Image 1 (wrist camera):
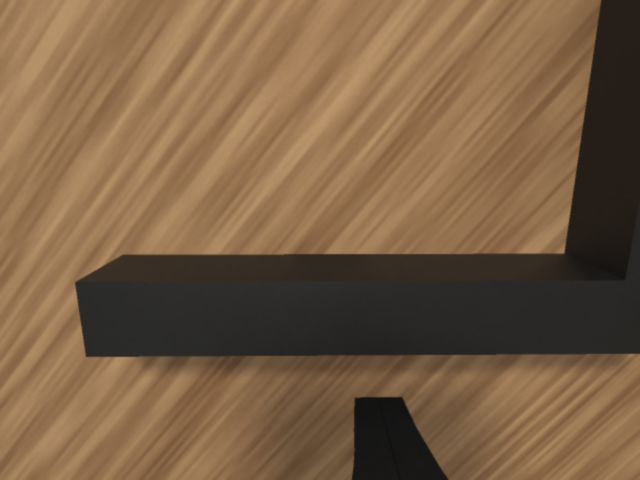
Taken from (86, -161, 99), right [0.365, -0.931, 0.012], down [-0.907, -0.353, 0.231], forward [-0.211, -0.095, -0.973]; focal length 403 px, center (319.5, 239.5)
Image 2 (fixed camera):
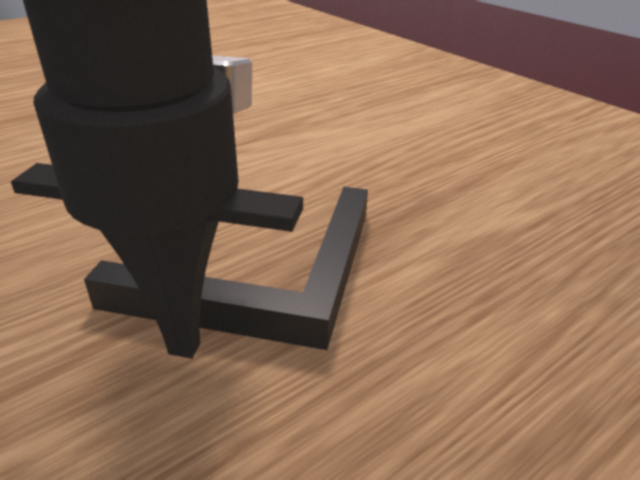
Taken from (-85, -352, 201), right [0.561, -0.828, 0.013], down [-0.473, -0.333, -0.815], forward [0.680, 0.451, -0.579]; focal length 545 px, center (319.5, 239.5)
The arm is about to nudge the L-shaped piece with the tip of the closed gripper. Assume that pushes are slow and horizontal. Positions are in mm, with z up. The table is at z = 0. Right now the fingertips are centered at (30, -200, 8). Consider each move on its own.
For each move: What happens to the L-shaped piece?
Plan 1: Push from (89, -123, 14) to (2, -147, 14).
It slides, and turns counterclockwise by about 25° (seen from above).
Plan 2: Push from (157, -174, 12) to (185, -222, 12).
It slides, and turns clockwise by about 20° (seen from above).
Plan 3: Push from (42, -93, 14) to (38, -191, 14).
It slides, and turns counterclockwise by about 25° (seen from above).
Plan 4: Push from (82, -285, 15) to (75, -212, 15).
It slides, and turns clockwise by about 20° (seen from above).
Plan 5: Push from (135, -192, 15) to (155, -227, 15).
It slides, and turns clockwise by about 15° (seen from above).
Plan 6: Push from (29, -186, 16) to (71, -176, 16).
It slides, and turns clockwise by about 10° (seen from above).
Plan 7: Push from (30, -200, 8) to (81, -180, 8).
It slides, and turns clockwise by about 15° (seen from above).
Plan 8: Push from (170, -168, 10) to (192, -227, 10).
It slides, and turns clockwise by about 25° (seen from above).
